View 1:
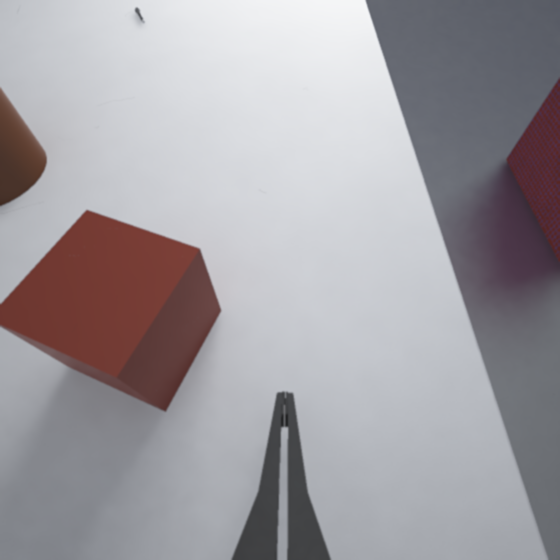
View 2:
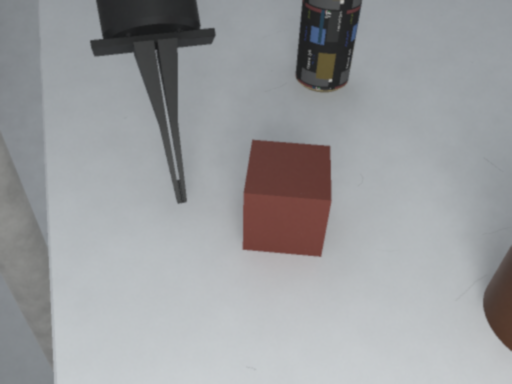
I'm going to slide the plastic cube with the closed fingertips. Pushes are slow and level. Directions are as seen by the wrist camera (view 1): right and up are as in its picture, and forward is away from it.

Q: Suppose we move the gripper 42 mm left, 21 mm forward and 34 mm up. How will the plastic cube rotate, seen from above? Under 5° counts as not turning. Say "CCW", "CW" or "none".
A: CCW
